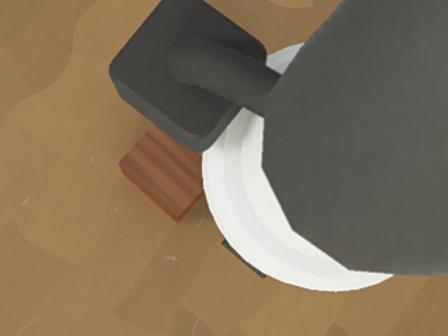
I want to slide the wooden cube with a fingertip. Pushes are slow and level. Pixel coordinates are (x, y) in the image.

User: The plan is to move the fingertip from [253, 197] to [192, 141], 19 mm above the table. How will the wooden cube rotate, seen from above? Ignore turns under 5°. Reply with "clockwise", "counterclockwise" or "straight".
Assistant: counterclockwise
